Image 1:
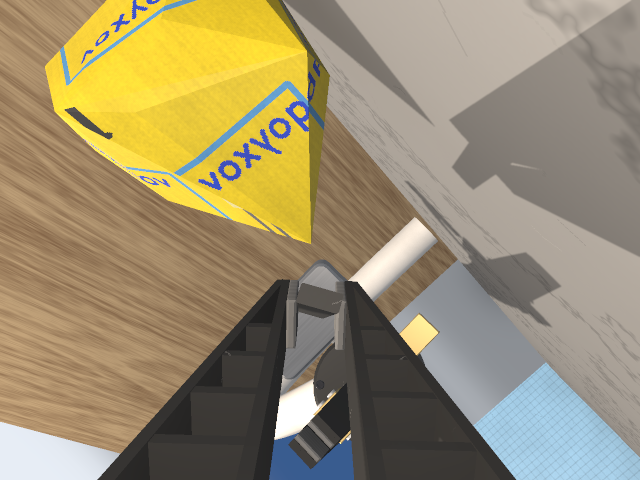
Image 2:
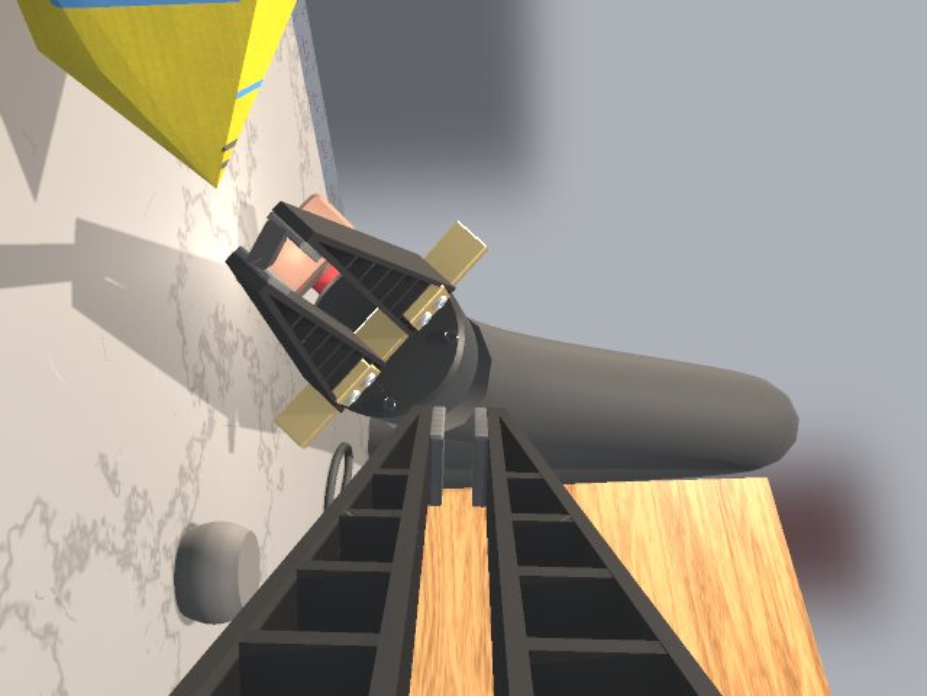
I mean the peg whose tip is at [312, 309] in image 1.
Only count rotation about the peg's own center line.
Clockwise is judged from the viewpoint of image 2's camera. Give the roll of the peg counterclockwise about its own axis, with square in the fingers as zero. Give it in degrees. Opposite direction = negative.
+14
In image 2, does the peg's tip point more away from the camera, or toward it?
Toward
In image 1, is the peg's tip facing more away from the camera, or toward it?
Away
